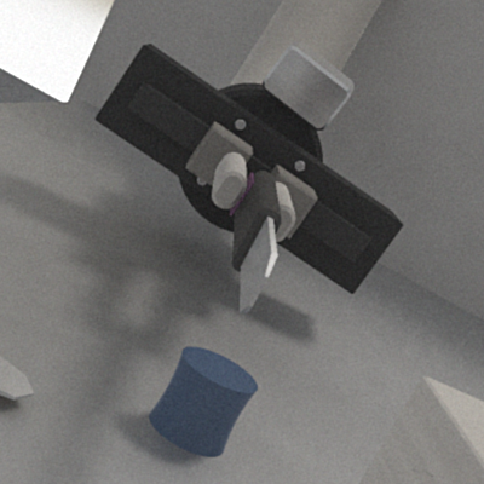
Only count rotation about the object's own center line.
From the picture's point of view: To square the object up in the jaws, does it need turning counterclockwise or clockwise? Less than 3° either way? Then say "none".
clockwise
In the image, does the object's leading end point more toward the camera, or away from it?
toward
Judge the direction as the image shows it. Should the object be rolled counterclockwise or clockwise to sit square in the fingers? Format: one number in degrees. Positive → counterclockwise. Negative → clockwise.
-7
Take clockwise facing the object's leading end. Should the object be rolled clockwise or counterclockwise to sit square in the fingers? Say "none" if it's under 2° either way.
clockwise
